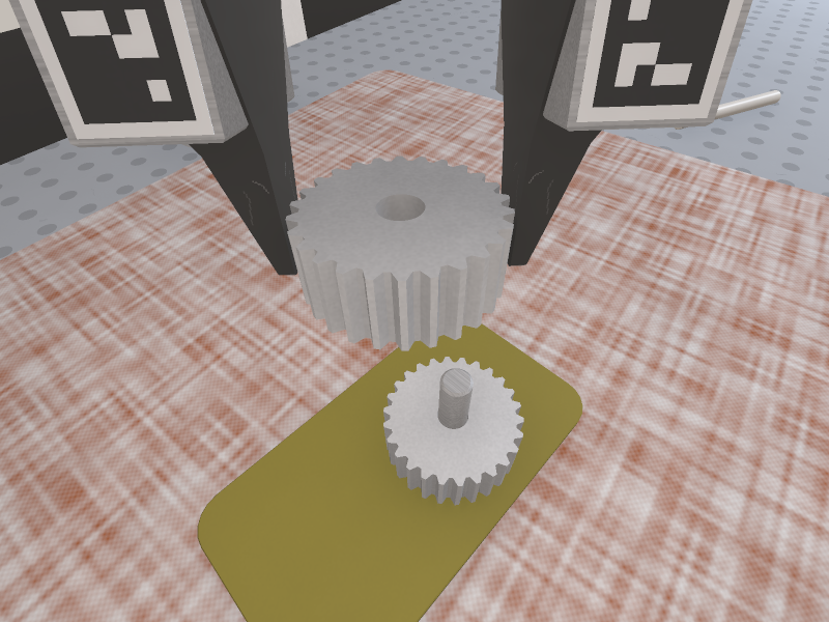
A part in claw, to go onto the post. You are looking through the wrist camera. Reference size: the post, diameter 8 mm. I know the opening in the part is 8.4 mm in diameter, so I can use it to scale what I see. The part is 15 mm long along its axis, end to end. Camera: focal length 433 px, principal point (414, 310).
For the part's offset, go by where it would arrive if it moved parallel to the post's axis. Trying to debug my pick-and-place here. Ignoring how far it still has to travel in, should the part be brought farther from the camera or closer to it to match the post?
Closer

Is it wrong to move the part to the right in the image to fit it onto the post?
No

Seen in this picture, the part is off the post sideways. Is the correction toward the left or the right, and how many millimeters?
Toward the right, 12 mm

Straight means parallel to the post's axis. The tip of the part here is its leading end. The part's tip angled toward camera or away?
toward
